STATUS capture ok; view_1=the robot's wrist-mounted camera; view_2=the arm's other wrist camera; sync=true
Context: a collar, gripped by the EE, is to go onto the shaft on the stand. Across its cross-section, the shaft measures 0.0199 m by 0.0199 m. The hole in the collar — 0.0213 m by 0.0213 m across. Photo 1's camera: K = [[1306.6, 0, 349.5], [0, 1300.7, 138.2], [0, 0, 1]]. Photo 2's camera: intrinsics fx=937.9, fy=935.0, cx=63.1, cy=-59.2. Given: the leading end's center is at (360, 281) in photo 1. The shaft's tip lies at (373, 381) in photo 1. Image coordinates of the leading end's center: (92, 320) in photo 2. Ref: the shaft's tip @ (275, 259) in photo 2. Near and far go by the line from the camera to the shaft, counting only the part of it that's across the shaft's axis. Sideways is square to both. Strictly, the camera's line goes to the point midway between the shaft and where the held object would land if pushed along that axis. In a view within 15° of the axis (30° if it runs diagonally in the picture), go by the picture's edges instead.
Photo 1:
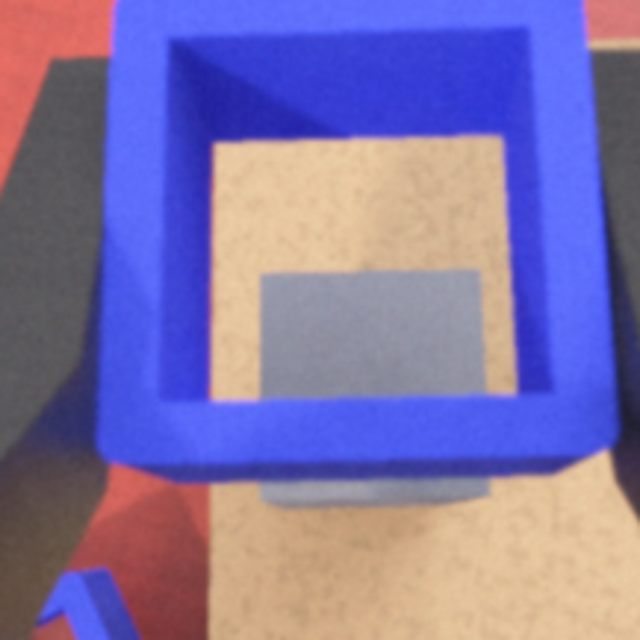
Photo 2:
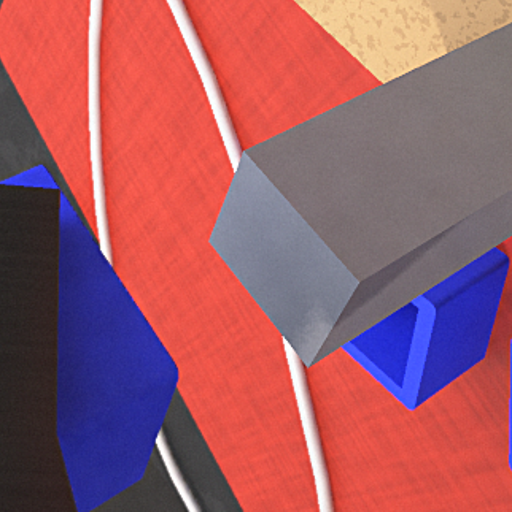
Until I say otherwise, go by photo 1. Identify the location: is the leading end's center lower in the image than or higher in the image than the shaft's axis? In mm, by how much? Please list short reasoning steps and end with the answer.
Leading end at (360, 281), shaft at (373, 381)
Gap along the axis ≈ 23.9 mm
Pushed straight on, it lands at (356, 330)
Its miss has a component of 51.9 px up in the image
Scale that way ≈ 11.35 px/mm
Offset = 51.9 / 11.35 = 4.6 mm
Answer: higher, 4.6 mm

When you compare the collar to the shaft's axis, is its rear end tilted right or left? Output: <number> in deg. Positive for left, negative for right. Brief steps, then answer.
Leading end at (360, 281)
20 mm back along its center line: (351, 210)
If it were straight, that would be at (365, 217)
The difference has a component of 13.6 px left
At about 17.67 px/mm, that's 13.6 / 17.67 = 0.8 mm
Its rear end leans asin(0.8 / 20) = 2° that way, so its leading end points right
Answer: 2

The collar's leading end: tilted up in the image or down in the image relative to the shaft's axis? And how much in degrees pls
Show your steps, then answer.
Leading end at (360, 281)
20 mm back along its center line: (351, 210)
If it were straight, that would be at (365, 217)
The difference has a component of 6.9 px up in the image
At about 17.15 px/mm, that's 6.9 / 17.15 = 0.4 mm
Its rear end leans asin(0.4 / 20) = 1° that way, so its leading end points down in the image
Answer: down, 1°

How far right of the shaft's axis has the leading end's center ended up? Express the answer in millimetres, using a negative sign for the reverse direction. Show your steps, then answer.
Leading end at (360, 281), shaft at (373, 381)
Gap along the axis ≈ 23.9 mm
Pushed straight on, it lands at (356, 330)
Its miss has a component of 16.6 px left
Scale that way ≈ 11.34 px/mm
Offset = 16.6 / 11.34 = 1.5 mm
Answer: -1.5

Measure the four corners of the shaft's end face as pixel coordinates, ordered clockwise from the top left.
(260, 272), (480, 268), (491, 496), (259, 501)

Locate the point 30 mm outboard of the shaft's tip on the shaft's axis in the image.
(384, 333)

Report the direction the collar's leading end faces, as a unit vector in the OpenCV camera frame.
[0.03, 0.31, 0.95]

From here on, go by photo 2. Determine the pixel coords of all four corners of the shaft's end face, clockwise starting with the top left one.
(243, 150), (359, 282), (308, 368), (208, 241)

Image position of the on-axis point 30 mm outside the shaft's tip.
(70, 375)

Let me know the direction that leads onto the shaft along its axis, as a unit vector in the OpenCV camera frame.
[0.85, -0.26, 0.47]

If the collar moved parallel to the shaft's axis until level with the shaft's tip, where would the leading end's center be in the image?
(249, 236)

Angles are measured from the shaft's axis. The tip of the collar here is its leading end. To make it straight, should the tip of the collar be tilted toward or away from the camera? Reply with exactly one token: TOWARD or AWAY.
AWAY
